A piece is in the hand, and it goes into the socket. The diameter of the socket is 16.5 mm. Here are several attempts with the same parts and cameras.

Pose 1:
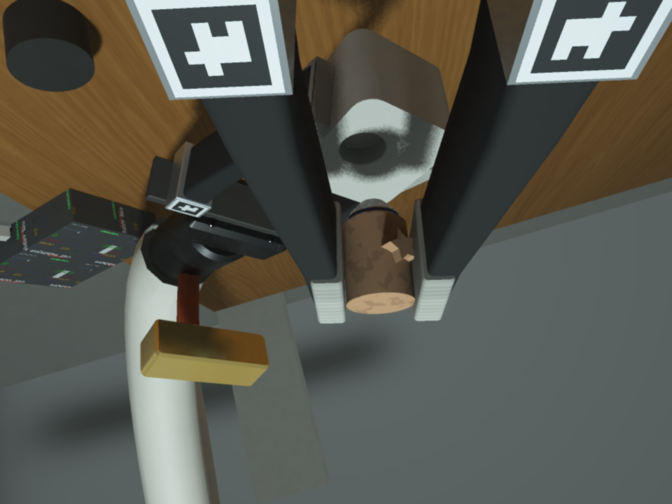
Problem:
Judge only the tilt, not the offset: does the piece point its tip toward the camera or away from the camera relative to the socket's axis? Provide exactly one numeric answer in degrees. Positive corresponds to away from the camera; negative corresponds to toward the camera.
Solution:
-6

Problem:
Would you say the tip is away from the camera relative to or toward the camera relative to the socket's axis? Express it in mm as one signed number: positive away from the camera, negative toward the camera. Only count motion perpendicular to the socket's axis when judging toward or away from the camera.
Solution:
-5.1

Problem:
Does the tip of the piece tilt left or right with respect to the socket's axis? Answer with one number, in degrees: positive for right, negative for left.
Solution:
1

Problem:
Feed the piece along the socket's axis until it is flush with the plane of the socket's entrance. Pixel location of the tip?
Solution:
(364, 139)

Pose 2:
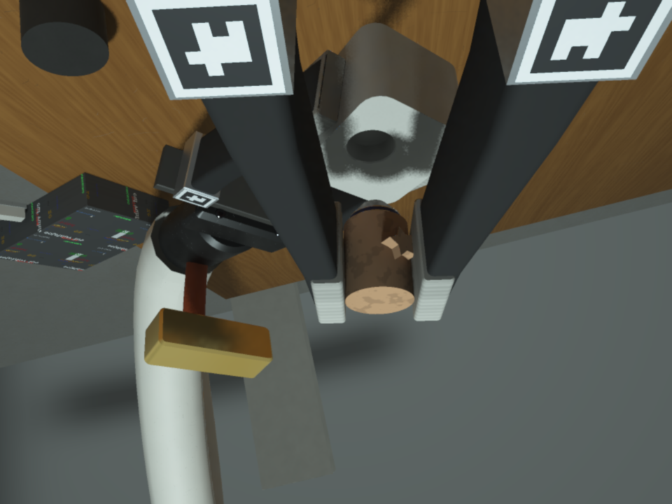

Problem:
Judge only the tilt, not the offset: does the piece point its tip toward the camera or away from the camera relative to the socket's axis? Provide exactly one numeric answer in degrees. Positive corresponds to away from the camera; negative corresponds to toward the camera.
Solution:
0

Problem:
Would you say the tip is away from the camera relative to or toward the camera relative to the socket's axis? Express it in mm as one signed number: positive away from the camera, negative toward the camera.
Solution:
0.0

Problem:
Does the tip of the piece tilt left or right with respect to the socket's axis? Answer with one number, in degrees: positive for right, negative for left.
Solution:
0

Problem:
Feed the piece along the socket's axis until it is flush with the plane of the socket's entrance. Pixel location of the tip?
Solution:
(370, 147)

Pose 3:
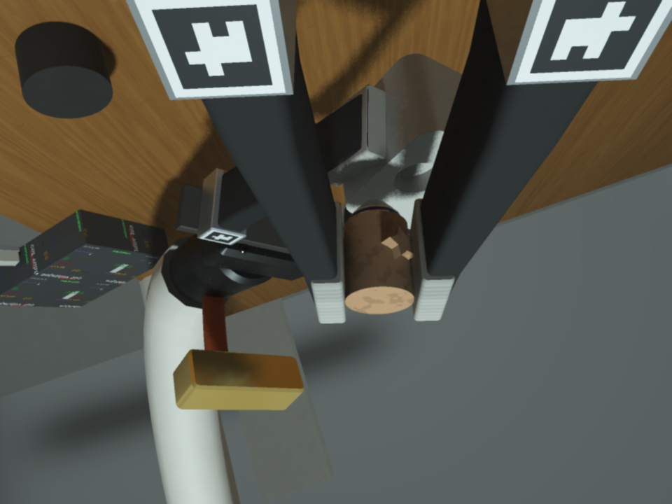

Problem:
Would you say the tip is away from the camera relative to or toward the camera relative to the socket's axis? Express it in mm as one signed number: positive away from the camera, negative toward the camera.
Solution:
-6.3

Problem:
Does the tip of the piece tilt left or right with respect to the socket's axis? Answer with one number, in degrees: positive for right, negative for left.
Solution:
6

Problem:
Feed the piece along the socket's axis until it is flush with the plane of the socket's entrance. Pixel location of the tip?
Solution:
(369, 178)

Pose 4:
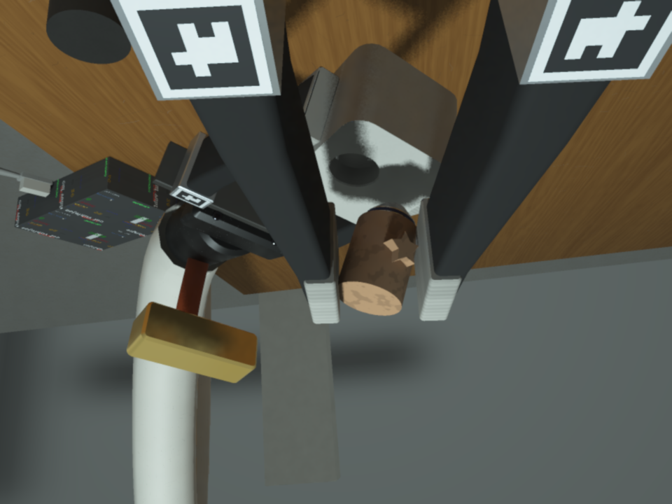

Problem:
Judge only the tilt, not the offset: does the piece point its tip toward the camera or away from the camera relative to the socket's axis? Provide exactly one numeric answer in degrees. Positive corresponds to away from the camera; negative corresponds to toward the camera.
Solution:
1

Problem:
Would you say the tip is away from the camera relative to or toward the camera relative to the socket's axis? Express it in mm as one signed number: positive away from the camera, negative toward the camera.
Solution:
1.7

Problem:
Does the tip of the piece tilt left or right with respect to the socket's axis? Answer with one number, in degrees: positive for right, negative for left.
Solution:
9

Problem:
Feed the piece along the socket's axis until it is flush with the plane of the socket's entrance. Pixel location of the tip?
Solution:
(396, 178)

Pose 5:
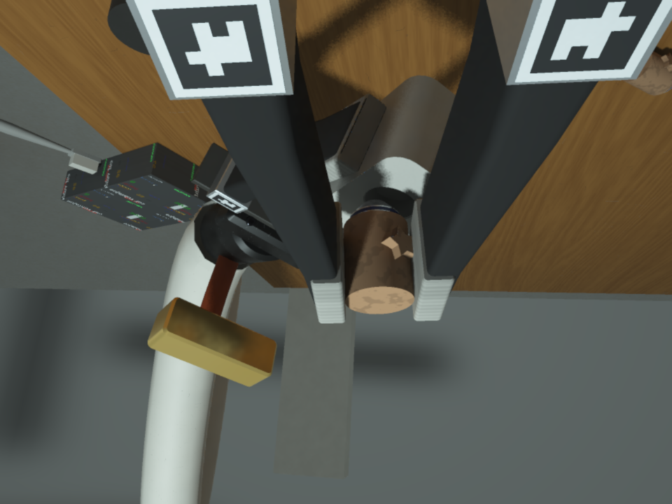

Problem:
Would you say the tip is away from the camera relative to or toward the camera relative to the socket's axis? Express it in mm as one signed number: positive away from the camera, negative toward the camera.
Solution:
0.8

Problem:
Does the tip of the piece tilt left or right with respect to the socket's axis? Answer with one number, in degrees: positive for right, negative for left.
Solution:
-16

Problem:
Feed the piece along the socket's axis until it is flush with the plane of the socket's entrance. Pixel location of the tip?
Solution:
(375, 201)

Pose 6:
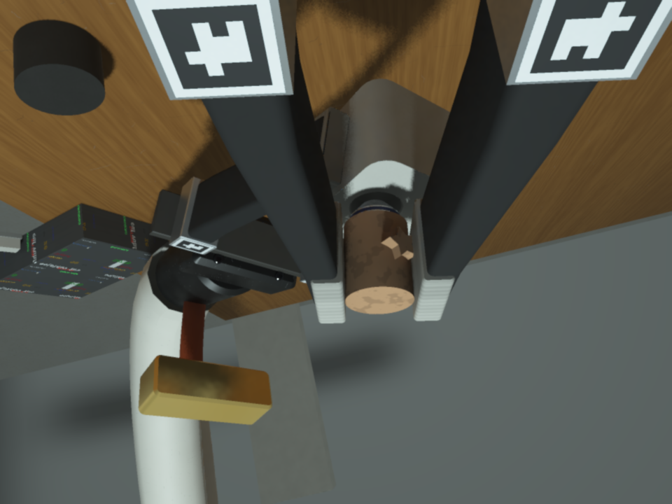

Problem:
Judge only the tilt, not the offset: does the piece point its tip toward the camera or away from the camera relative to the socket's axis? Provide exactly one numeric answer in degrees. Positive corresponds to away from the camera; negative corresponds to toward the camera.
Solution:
-1

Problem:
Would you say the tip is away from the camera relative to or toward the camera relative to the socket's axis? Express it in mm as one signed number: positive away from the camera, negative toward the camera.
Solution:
-2.6

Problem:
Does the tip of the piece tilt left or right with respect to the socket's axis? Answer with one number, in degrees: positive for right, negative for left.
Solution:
0

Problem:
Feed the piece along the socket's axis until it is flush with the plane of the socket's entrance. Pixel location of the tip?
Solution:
(374, 203)

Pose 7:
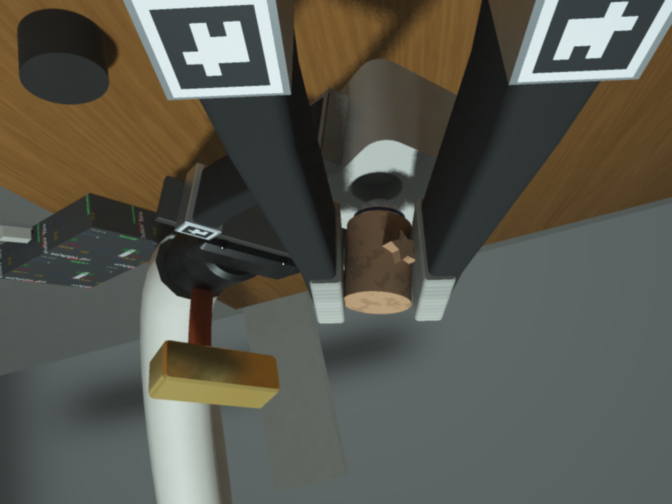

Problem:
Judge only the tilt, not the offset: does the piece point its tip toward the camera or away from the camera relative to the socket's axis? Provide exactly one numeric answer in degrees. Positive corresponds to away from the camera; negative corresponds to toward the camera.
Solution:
-4

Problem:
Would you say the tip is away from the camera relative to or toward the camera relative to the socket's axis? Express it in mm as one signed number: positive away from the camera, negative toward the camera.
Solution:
-1.6

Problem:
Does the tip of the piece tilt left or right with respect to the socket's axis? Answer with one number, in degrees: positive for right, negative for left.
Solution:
5

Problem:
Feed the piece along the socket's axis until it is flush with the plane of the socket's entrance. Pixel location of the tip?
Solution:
(378, 185)
